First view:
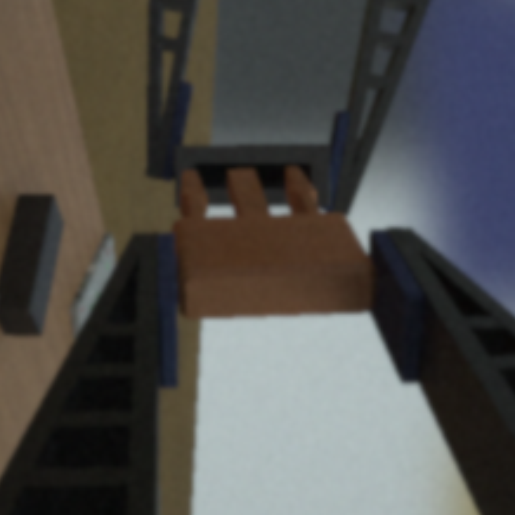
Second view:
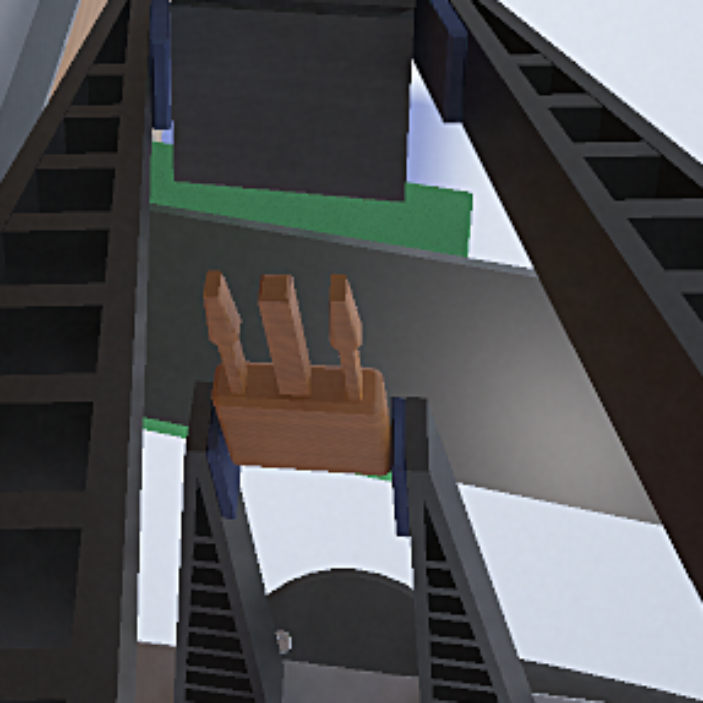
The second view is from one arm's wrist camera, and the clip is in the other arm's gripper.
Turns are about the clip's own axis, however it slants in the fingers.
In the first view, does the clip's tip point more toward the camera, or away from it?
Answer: away
